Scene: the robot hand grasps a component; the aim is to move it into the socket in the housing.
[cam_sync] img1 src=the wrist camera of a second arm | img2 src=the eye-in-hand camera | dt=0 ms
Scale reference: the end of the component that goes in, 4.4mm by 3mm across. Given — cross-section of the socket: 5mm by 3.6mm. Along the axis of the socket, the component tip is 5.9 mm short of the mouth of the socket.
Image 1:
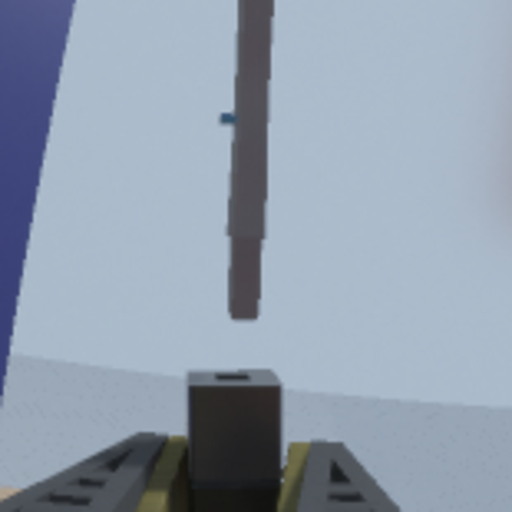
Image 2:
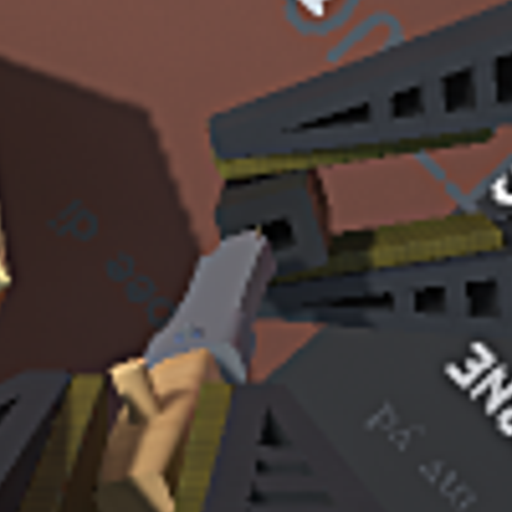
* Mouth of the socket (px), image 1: [232, 377]
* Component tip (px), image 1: [242, 319]
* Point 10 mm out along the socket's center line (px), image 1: [232, 283]
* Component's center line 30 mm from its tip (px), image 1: [253, 40]
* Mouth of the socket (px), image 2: [270, 237]
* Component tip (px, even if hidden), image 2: [245, 244]
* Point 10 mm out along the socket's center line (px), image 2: [266, 259]
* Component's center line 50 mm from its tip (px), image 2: [193, 370]
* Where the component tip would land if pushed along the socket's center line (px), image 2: [249, 232]
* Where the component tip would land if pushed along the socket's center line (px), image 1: [243, 374]
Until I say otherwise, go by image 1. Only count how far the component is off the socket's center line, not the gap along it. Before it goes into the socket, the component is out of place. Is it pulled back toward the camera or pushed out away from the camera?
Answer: Pushed out
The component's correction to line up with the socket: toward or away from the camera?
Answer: Toward
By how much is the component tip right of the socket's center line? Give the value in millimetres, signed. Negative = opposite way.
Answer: 1.1
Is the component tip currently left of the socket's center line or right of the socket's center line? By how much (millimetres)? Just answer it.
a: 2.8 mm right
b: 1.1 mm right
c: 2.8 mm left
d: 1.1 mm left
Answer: b
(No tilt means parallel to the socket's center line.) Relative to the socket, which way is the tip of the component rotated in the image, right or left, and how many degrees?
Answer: Left, 2 degrees
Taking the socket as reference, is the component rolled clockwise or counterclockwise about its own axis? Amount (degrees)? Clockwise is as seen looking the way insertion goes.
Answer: Unclear from this view: somewhere between 12° clockwise and 19° counterclockwise. I'd look again from closer, or from another side.
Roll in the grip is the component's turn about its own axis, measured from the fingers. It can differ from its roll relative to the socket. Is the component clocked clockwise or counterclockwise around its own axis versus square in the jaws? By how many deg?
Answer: Can't tell exactly from this view: somewhere between 3° counterclockwise and 34° counterclockwise. A closer look or another angle would help.
